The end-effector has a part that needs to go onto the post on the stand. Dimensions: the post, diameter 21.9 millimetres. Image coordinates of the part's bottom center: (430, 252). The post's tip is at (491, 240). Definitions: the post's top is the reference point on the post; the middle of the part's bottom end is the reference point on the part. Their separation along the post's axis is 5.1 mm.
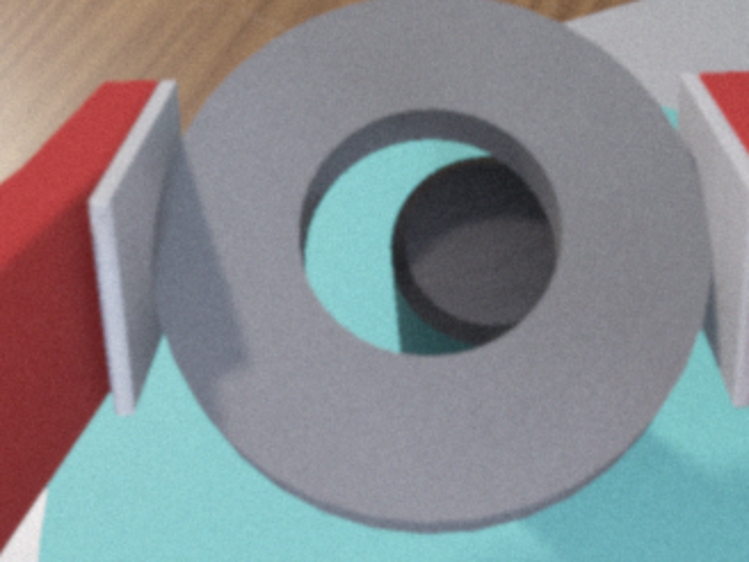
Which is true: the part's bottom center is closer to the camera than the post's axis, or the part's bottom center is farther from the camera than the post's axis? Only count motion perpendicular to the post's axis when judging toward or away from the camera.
closer

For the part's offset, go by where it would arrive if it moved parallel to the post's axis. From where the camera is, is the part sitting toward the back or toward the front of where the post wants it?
front
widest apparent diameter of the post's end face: 172 px
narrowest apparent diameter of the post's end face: 160 px
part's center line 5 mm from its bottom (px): (430, 234)
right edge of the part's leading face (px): (696, 267)
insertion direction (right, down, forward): [0.02, 0.51, 0.86]
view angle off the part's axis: 21°
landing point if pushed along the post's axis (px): (431, 270)
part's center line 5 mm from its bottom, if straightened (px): (430, 234)
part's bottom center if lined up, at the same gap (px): (493, 222)
